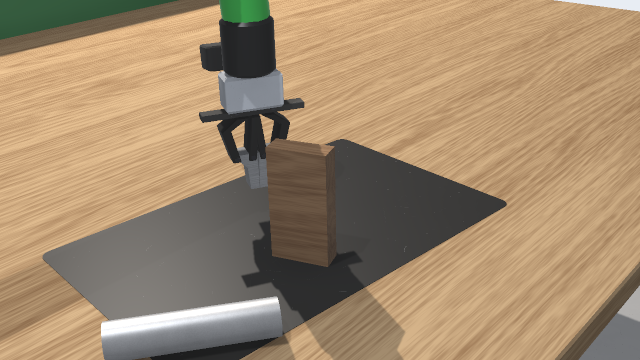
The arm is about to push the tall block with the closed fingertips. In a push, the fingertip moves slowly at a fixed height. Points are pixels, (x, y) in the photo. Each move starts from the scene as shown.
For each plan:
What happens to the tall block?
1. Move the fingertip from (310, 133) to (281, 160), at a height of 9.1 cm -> It starts to tip over.
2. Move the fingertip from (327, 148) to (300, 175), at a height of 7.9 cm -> It starts to tip over.
